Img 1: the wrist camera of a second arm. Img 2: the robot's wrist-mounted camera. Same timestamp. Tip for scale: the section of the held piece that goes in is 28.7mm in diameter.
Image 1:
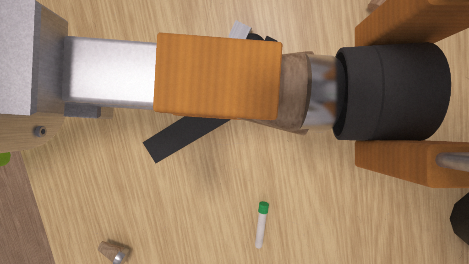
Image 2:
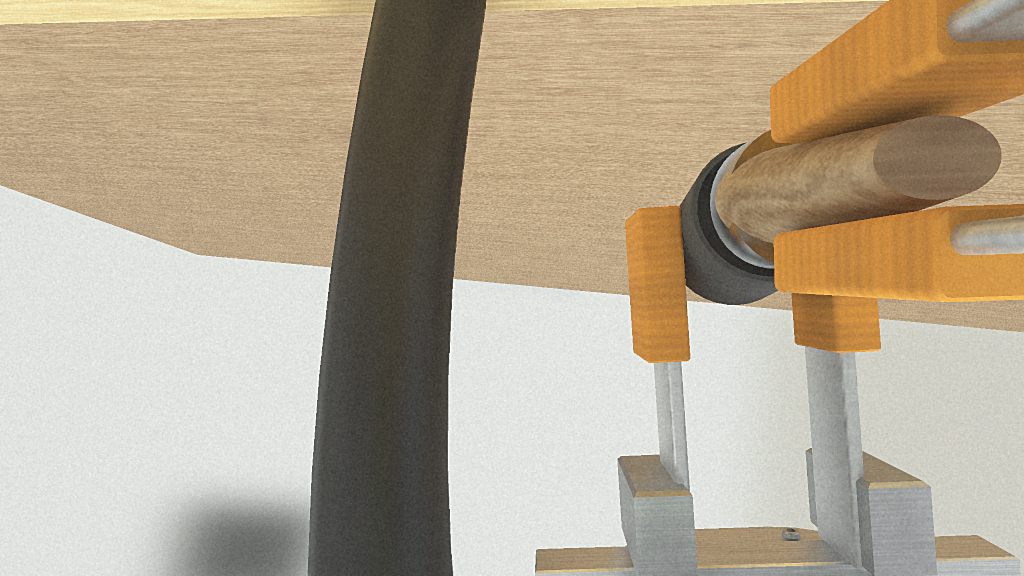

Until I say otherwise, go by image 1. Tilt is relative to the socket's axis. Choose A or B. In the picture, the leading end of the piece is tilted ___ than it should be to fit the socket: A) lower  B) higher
A
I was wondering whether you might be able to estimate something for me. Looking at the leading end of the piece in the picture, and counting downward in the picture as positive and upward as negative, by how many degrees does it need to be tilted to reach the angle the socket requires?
-5.5°
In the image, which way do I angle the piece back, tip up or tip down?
Tip up
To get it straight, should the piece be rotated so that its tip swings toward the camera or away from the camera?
Toward the camera
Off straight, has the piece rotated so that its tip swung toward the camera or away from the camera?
Away from the camera
